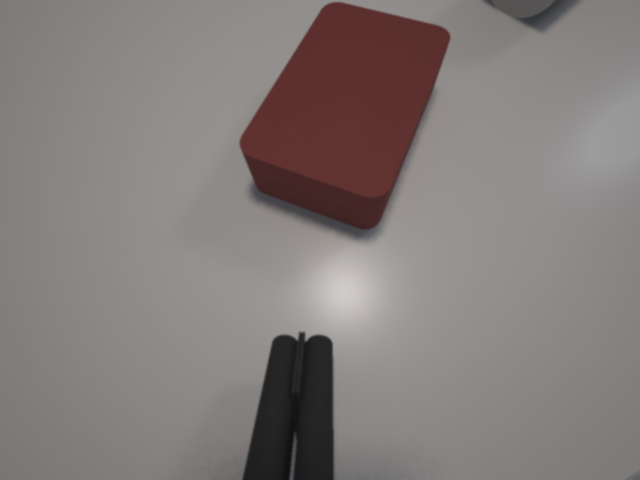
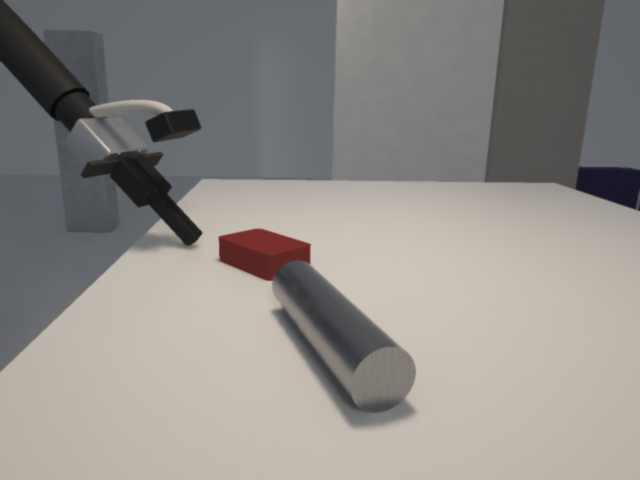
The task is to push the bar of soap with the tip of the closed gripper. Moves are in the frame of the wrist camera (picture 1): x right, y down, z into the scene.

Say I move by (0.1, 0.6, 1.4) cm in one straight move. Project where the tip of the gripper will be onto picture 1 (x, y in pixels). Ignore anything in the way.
(307, 357)

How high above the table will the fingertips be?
-0.5 cm

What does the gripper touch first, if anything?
The table
